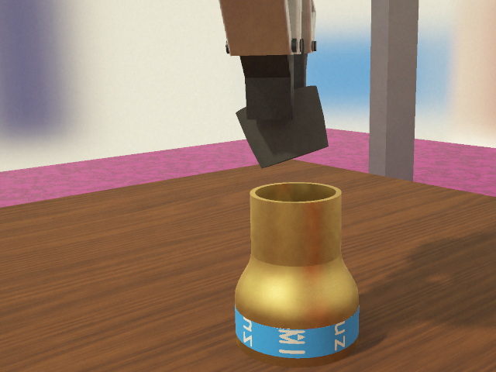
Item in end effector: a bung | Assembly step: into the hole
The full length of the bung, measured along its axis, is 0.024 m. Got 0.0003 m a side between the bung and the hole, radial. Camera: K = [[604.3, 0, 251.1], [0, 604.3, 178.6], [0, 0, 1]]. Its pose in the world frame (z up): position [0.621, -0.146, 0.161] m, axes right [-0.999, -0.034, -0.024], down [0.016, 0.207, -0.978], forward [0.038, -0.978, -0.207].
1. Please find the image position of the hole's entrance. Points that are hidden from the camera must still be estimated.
[295, 191]
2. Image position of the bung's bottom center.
[294, 157]
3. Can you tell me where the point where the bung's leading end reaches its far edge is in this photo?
[296, 157]
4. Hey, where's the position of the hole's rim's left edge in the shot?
[255, 192]
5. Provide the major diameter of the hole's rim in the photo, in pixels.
81 px
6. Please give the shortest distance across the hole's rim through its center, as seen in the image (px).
19 px
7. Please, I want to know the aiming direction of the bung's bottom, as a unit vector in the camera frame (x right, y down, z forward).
[0.31, 0.95, 0.00]
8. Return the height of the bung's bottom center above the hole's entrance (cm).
1.4 cm
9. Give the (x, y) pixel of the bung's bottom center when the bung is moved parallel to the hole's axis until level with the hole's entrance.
[295, 191]
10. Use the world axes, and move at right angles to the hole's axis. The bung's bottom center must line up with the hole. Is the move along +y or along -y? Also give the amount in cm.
0.0 cm
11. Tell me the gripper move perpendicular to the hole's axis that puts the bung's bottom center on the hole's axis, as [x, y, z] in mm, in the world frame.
[-0.1, -0.1, 0.0]
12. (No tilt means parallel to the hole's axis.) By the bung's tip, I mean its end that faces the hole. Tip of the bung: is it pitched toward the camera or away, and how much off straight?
Toward, 11°
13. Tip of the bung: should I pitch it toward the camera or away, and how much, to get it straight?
Away, 11°
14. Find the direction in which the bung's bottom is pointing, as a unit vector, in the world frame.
[-0.30, 0.19, -0.94]
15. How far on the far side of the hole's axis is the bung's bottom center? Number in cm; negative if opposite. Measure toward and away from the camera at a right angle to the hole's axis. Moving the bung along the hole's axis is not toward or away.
0.0
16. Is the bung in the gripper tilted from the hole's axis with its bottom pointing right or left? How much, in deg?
Right, 18°
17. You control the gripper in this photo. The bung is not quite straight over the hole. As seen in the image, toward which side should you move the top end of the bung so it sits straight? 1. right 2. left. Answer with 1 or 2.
1
